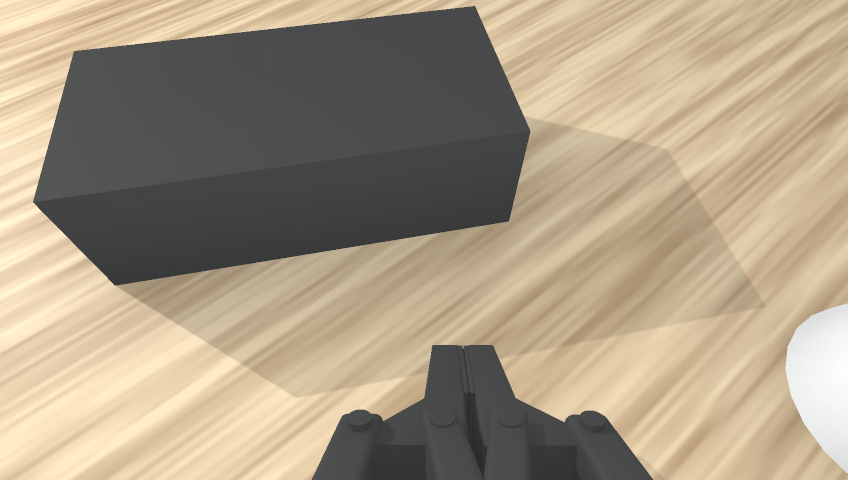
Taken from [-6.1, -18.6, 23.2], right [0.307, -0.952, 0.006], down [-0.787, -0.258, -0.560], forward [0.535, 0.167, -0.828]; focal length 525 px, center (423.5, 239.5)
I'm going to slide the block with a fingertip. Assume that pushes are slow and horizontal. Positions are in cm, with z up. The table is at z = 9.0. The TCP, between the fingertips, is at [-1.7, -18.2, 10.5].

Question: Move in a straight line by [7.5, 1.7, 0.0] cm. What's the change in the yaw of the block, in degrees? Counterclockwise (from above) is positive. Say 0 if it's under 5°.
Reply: 18

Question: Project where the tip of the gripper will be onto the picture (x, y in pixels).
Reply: [471, 152]

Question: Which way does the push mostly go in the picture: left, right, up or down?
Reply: up

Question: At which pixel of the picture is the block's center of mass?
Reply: [302, 140]

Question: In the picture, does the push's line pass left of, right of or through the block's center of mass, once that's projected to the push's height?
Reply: Right of it
